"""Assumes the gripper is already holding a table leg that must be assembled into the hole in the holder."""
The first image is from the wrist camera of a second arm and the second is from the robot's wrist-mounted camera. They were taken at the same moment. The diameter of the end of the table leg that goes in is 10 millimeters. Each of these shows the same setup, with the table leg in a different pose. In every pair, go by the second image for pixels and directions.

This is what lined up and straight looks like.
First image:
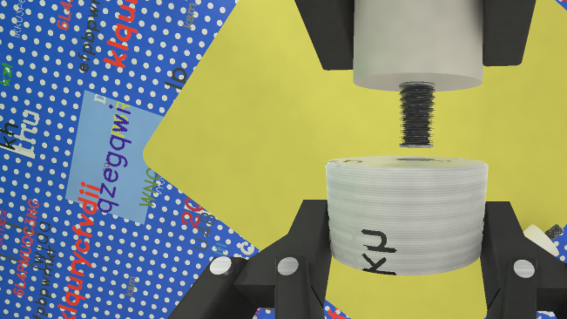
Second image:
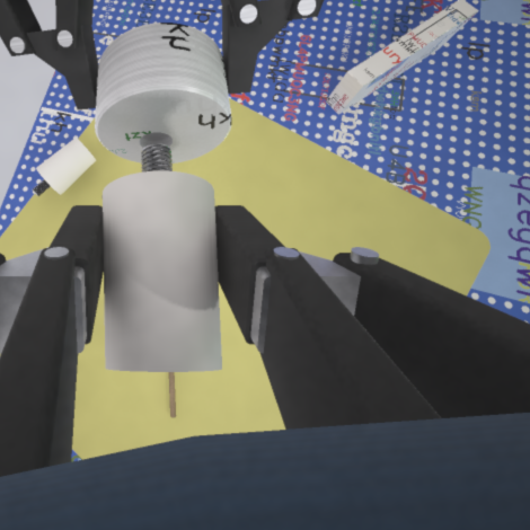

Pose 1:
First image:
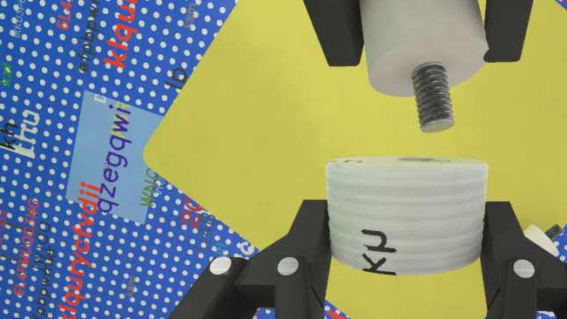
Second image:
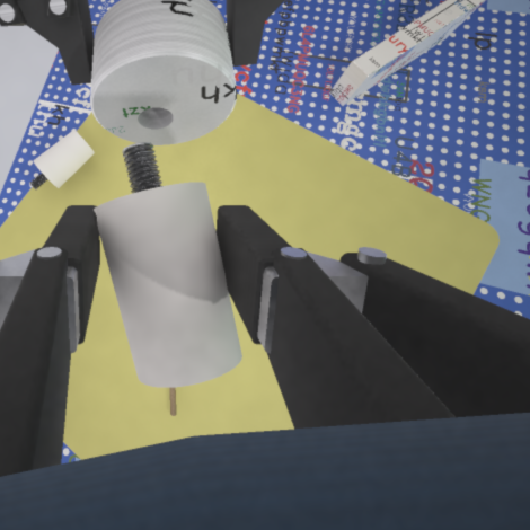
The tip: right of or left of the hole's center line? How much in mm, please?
6 mm left
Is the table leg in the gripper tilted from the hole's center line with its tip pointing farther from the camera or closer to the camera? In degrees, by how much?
15 deg closer
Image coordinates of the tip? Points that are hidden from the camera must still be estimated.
(137, 147)
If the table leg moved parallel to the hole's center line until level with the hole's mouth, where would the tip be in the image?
(137, 124)
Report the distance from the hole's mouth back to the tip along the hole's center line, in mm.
9
